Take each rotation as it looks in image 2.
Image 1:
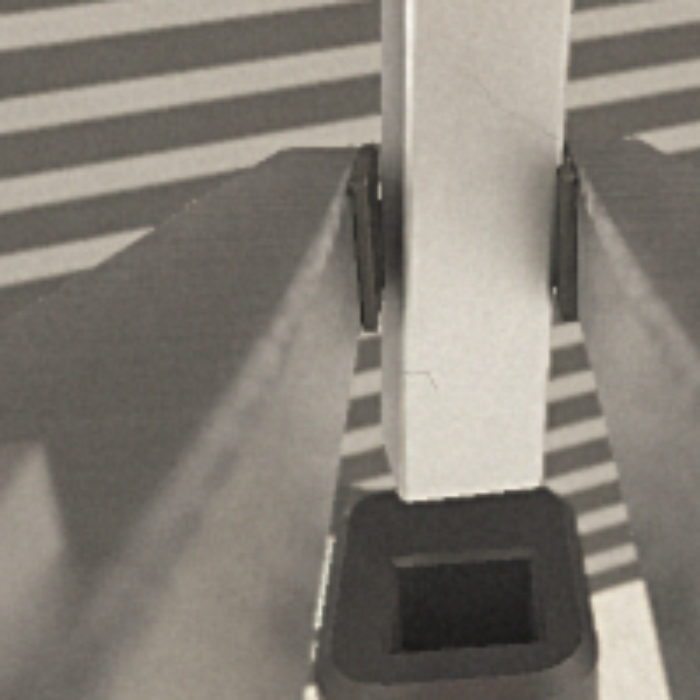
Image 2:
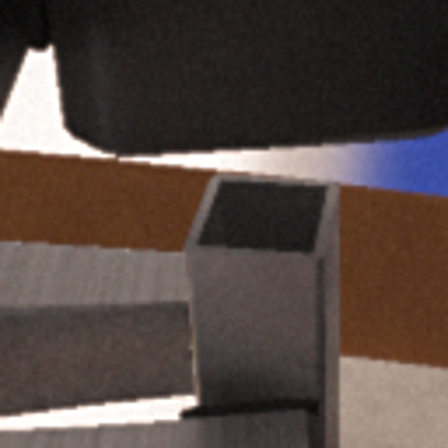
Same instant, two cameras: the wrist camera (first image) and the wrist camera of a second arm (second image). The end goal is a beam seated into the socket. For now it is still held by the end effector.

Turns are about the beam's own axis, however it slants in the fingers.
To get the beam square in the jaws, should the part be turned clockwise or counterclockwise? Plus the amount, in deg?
11° counterclockwise

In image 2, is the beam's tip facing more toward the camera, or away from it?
toward

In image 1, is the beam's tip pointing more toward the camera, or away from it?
away
